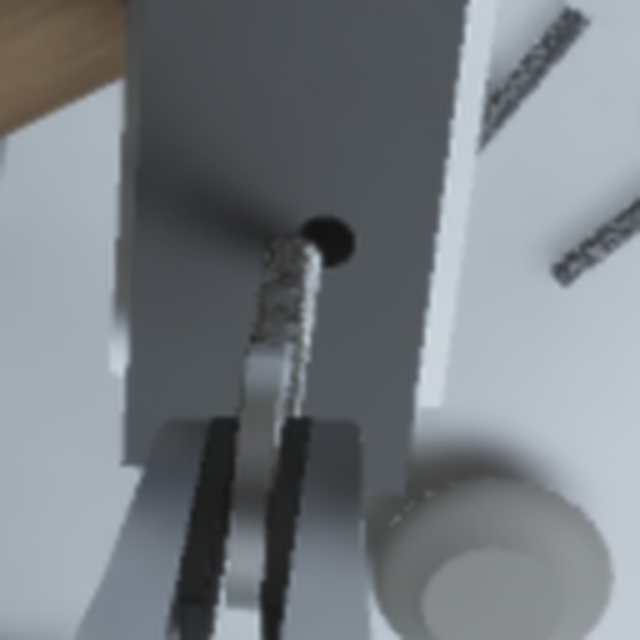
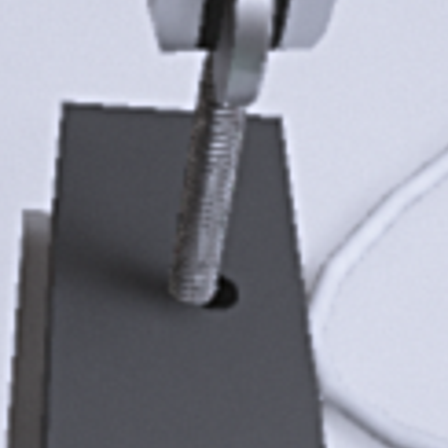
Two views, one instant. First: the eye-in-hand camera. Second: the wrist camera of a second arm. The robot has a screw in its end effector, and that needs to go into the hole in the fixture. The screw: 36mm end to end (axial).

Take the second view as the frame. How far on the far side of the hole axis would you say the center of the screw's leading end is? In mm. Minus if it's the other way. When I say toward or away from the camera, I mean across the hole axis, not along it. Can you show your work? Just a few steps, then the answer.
The second view: tip at (190,289), hole at (214,291)
The first view: tip at (292,259), hole at (325,242)
Let g be the gap along the axis, d the offset away from the second view's camera, and s the offset to the right in the second view
s ≈ -2.0 mm
In the second view it looks -0.2 mm out along the axis: 0.69 g + 0.72 d + 0.01 s = -0.2
In the first view it looks 1.5 mm out along the axis: 0.48 g - 0.86 d + 0.16 s = 1.5
Solving: g = 1.2 mm, d = -1.4 mm
Final answer: -1.4
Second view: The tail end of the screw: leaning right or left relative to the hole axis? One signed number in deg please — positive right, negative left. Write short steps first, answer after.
Tip at (190,289)
20 mm back along its center line: (221,106)
If it were straight, that would be at (224,111)
The difference has a component of 4.5 px left
At about 13.24 px/mm, that's 4.5 / 13.24 = 0.3 mm
Its tail end leans asin(0.3 / 20) = 1° that way, so its tip points right
Final answer: -1
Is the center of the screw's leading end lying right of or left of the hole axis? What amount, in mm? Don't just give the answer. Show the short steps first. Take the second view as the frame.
Tip at (190,289), hole at (214,291)
Gap along the axis ≈ 1.2 mm
Pushed straight in, it lands at (188,298)
Its miss has a component of 23.5 px left
Scale that way ≈ 11.74 px/mm
Offset = 23.5 / 11.74 = 2.0 mm
Final answer: 2.0 mm left
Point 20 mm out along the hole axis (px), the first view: (310,386)
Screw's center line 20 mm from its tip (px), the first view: (270,398)
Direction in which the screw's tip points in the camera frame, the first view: [0.01, -0.55, 0.84]
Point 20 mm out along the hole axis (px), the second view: (250,116)
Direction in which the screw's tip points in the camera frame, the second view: [-0.04, 0.76, 0.65]
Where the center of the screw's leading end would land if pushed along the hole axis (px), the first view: (293,251)
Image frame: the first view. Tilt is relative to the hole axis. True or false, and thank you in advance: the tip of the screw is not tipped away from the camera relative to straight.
False
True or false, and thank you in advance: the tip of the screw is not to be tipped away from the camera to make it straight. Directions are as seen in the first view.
True
